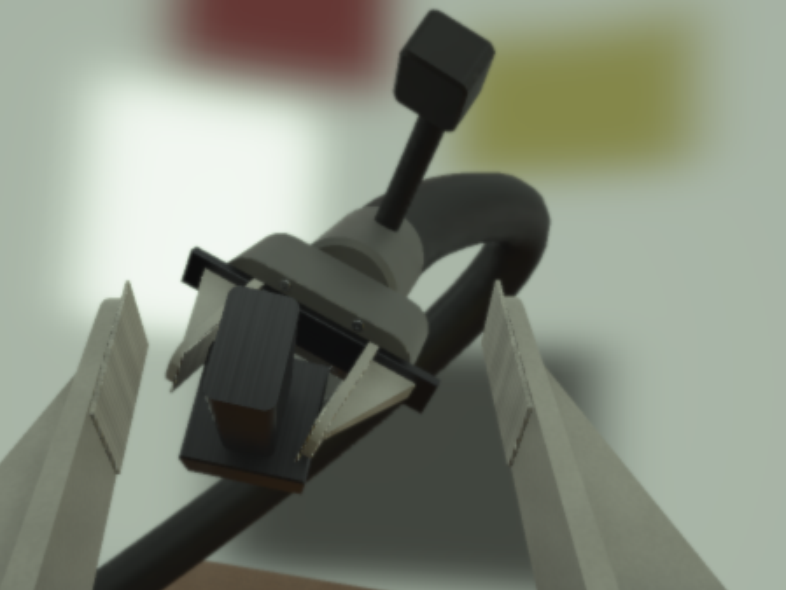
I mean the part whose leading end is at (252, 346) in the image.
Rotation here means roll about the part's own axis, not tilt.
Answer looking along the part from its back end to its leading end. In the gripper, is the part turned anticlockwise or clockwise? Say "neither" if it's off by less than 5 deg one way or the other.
clockwise
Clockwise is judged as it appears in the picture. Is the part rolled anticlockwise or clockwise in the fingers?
anticlockwise
